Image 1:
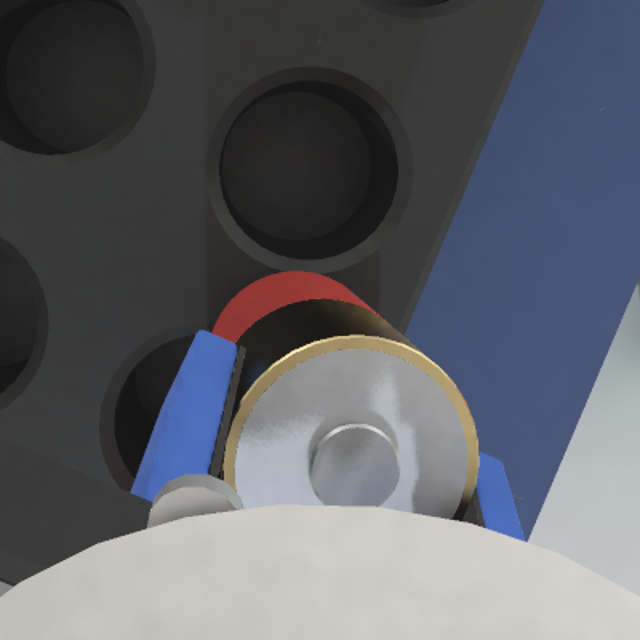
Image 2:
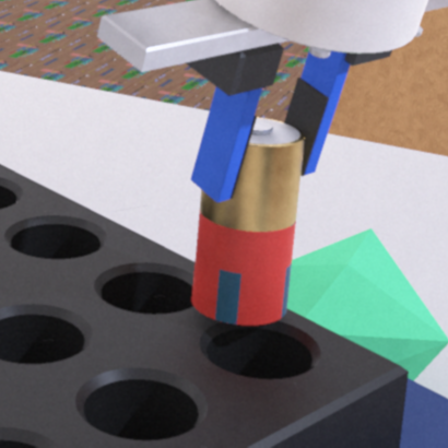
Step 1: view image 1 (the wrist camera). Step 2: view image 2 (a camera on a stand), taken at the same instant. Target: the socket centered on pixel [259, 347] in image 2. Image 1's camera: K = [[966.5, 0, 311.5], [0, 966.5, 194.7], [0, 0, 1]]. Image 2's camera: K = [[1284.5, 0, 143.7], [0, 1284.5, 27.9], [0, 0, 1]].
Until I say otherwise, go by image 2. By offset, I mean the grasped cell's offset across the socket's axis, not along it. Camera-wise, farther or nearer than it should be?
Farther
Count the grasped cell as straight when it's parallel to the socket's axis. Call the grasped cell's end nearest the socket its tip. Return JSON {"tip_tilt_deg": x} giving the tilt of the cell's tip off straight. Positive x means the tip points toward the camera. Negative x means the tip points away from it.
{"tip_tilt_deg": 3}
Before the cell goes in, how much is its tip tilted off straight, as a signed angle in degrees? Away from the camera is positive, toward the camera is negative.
-3°
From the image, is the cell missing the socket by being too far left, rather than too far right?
Yes
